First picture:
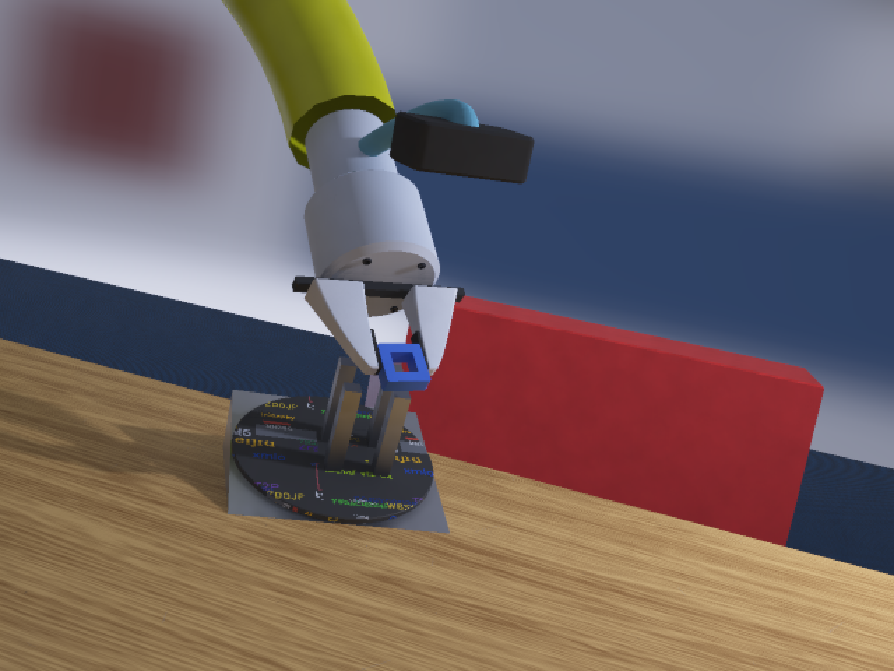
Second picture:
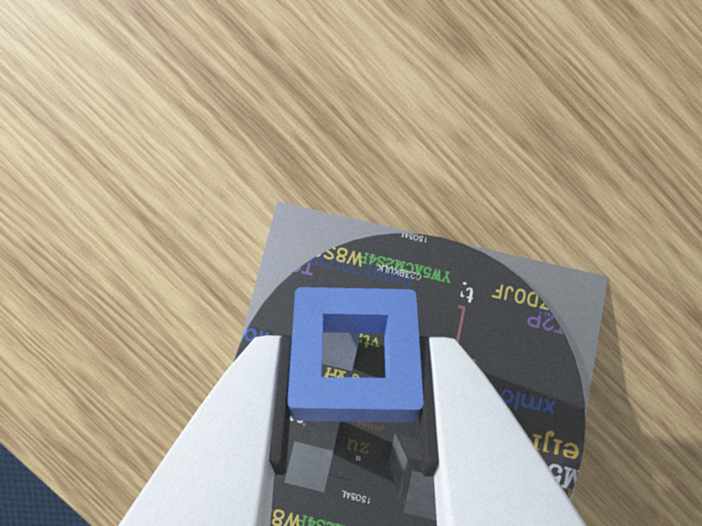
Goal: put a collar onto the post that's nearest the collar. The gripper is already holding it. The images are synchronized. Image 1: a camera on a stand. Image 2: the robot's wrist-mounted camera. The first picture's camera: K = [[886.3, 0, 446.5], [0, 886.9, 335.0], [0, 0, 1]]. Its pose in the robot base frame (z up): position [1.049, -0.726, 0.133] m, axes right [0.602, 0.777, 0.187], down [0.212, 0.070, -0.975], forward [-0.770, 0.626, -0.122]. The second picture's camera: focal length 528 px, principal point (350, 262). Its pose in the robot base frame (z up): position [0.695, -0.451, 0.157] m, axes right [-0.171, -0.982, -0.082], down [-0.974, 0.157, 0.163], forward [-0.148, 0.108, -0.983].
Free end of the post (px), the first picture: (401, 393)
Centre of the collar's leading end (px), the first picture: (398, 372)
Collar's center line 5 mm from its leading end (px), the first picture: (401, 367)
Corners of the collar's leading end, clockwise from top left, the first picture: (371, 354), (413, 354), (425, 391), (382, 392)
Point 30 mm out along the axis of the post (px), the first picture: (415, 347)
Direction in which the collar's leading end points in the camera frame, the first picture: [-0.35, 0.62, 0.70]
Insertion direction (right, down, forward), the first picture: [-0.26, 0.87, 0.42]
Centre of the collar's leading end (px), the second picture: (353, 362)
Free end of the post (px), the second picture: (337, 347)
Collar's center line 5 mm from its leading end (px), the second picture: (354, 353)
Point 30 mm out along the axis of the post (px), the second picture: (332, 346)
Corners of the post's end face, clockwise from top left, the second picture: (323, 323), (360, 332), (351, 371), (313, 361)
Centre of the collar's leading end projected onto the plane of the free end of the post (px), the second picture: (354, 360)
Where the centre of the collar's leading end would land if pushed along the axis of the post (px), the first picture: (393, 390)
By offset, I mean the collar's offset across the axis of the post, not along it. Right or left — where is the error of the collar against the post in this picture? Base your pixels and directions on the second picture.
Right
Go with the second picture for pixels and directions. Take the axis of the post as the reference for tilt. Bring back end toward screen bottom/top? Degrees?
Toward screen bottom, 22°
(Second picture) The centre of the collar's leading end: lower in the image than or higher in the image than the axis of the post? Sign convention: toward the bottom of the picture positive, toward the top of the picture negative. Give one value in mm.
3
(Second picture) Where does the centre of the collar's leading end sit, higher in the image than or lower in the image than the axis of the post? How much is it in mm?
3 mm lower
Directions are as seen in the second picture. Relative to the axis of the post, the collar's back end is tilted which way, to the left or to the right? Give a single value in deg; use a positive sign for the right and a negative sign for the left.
2
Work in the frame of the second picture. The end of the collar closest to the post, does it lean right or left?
It leans left.
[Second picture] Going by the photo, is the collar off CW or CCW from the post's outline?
It's off 13° CCW.
